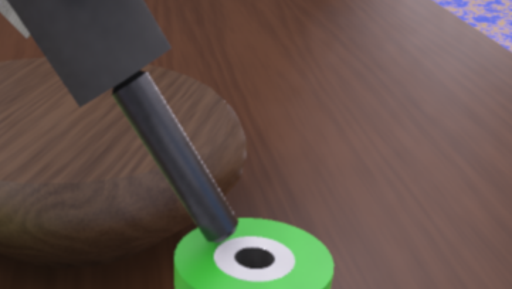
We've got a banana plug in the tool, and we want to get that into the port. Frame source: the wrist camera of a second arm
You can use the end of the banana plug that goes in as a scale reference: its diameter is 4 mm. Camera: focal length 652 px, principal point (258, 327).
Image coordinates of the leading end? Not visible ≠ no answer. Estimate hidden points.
(225, 235)
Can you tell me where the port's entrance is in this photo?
(254, 258)
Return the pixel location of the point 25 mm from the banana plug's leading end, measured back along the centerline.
(79, 5)
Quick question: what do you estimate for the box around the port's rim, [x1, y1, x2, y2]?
[234, 247, 274, 269]
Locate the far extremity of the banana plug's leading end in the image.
(227, 229)
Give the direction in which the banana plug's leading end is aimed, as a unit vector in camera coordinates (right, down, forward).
[0.50, 0.76, 0.42]
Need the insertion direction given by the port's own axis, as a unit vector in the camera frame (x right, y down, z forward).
[-0.07, 0.77, 0.63]
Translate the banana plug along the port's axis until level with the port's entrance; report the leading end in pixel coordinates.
(224, 244)
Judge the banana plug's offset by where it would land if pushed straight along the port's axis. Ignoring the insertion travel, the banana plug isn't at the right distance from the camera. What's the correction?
Bring it closer to the camera.
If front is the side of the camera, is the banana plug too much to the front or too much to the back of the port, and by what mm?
Too much to the back, 2 mm.
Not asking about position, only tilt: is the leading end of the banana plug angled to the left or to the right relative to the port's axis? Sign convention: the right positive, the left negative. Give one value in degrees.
34
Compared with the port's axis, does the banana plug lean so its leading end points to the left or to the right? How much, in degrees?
right, 34°
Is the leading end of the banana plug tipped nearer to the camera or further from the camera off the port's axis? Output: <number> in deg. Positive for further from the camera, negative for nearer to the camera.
-10
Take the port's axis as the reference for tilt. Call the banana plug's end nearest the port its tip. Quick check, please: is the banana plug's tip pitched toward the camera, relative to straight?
Yes
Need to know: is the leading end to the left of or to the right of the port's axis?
left
